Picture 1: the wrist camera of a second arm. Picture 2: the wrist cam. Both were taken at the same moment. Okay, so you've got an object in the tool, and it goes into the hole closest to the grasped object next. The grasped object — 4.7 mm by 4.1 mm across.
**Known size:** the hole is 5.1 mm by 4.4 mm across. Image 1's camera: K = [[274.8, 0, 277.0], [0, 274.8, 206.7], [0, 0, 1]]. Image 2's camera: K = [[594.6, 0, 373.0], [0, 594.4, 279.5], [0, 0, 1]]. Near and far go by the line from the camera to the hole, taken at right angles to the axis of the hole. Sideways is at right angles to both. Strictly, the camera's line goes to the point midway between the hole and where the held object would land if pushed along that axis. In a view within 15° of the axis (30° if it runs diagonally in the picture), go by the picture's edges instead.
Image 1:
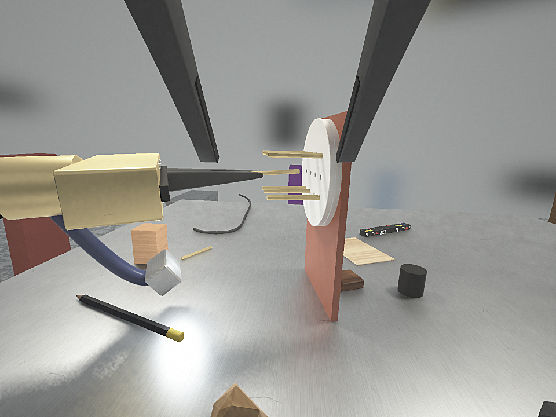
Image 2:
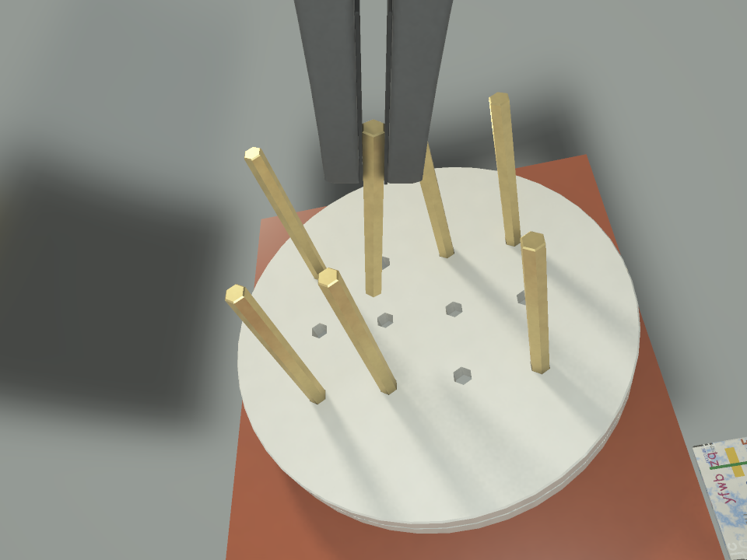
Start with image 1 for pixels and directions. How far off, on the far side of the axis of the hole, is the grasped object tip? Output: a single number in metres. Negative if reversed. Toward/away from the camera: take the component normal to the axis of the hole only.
-0.0002
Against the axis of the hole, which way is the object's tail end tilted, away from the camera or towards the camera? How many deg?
towards, 14 degrees
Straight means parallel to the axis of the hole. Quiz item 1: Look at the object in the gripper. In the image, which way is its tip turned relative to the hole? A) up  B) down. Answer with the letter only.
A
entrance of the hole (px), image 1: [310, 172]
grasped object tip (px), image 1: [299, 171]
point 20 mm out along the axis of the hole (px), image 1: [292, 172]
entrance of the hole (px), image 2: [385, 320]
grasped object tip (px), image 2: [373, 290]
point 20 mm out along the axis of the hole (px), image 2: [366, 280]
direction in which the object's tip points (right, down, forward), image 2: [0.00, 0.54, 0.84]
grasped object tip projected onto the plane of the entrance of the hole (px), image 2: [384, 315]
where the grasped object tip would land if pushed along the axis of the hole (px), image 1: [310, 171]
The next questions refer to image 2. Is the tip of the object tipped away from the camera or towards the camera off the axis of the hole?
away
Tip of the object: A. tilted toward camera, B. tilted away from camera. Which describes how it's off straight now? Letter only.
B
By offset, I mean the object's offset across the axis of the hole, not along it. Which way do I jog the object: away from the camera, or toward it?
toward
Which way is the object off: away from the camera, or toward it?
away
